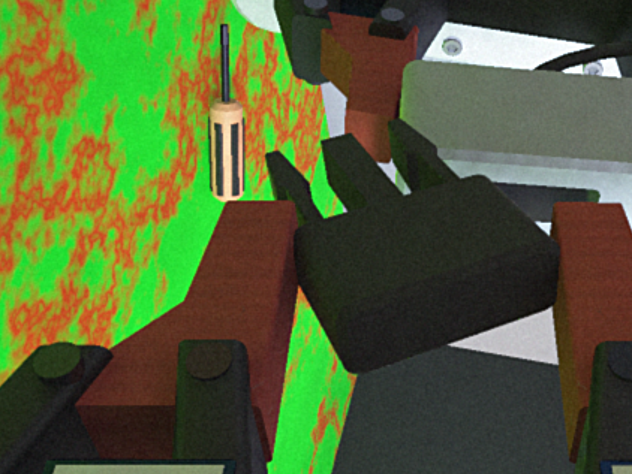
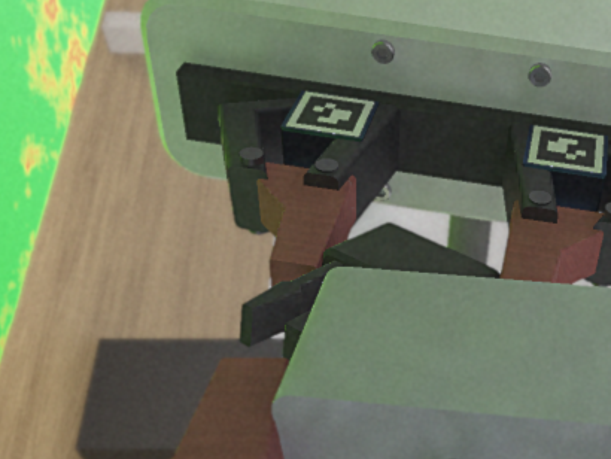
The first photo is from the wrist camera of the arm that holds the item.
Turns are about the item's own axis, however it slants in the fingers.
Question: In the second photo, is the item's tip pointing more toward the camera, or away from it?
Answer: toward

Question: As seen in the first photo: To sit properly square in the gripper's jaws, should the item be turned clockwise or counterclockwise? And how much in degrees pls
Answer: clockwise, 5 degrees

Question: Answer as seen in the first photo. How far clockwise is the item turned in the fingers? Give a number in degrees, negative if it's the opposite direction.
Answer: -5
